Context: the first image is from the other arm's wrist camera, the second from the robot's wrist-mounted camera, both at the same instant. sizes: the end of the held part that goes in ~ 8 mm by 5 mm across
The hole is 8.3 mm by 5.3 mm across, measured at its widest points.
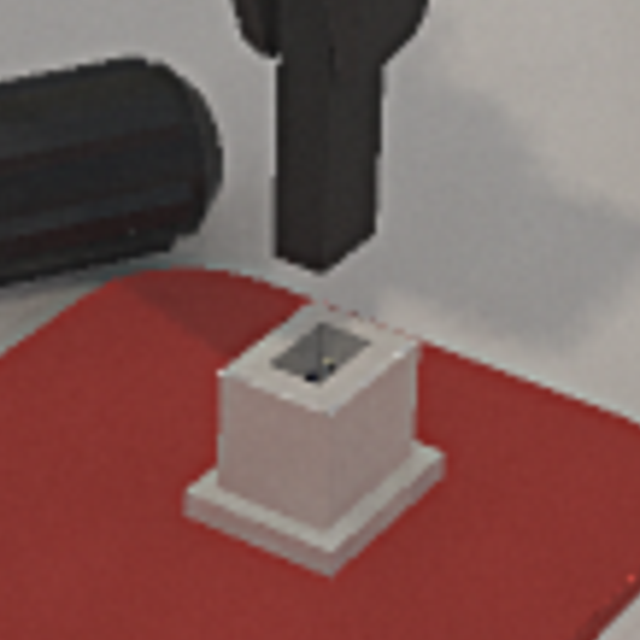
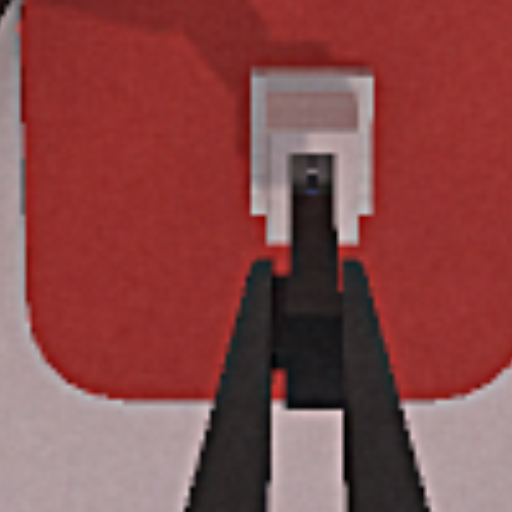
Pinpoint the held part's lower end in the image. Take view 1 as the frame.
(324, 248)
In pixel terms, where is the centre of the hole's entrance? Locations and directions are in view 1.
(320, 353)
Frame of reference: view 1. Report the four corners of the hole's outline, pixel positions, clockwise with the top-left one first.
(267, 364), (321, 321), (373, 341), (319, 385)
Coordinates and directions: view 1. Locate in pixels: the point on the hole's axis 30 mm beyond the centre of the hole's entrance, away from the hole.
(332, 34)
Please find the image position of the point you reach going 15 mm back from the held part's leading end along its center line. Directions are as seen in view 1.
(330, 86)
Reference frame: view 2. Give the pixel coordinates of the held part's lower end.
(312, 227)
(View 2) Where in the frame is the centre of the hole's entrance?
(312, 187)
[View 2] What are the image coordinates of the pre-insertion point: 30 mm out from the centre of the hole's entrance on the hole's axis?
(313, 315)
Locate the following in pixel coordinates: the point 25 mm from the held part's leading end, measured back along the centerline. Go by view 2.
(313, 343)
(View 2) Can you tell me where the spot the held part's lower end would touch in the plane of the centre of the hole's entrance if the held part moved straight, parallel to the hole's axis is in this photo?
(312, 187)
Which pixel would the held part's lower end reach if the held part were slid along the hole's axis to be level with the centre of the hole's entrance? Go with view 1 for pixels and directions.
(320, 353)
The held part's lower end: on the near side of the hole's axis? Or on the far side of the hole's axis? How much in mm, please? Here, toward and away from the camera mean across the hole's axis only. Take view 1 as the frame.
0.0 mm
